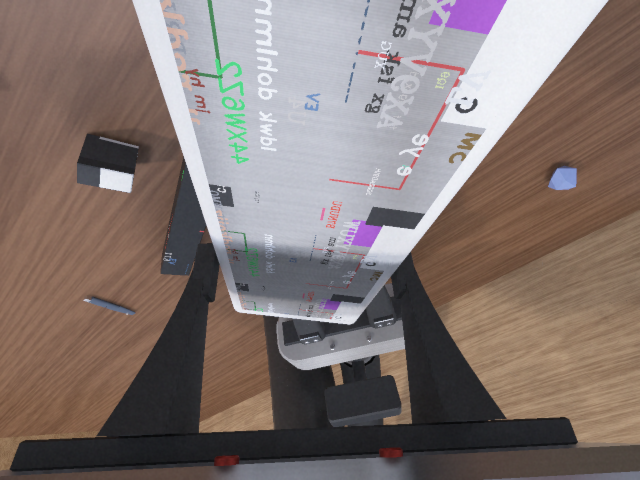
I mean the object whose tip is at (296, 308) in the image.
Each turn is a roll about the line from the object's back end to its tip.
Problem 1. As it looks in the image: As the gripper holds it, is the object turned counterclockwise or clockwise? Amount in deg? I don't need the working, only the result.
clockwise, 6.3 degrees
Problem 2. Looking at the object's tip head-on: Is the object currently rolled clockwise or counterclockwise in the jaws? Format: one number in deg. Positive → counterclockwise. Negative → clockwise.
+6.3
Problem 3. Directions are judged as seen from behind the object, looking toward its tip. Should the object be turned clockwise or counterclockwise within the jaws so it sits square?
counterclockwise
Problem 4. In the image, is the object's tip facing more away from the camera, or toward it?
away
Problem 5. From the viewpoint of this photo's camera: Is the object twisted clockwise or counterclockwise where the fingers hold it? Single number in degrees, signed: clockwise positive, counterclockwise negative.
+6.3
